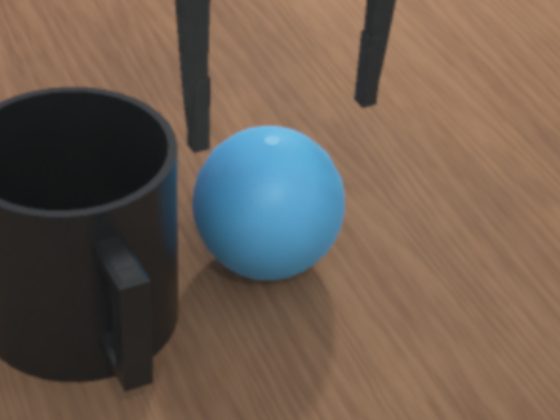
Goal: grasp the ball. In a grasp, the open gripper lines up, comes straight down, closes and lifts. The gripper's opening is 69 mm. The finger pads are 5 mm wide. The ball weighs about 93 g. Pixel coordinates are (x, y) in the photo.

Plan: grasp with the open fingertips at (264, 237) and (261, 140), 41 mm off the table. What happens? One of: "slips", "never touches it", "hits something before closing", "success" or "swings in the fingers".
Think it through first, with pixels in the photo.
Way in: clear.
The fingers overlap it by 25 mm from their tips.
Width at the pads: 63 mm
Once gripped, the pads press on it about 10° from head-on.
Weight: about 93 g
Center of mass: (268, 203), 3 mm horizontally from the middle of where it's gripped
The pads can hold that.
Answer: success
